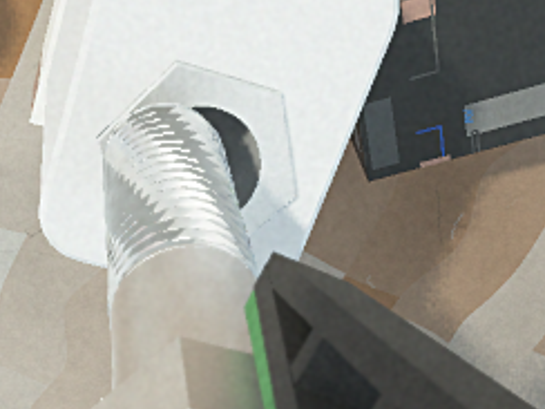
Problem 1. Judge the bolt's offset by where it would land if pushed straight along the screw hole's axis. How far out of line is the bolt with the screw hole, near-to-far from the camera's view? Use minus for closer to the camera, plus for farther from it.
-3 mm
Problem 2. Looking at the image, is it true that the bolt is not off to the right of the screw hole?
Yes
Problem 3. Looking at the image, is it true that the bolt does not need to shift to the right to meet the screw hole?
No
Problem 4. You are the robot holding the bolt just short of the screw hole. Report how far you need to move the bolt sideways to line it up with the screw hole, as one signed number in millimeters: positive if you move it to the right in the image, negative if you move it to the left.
+5 mm
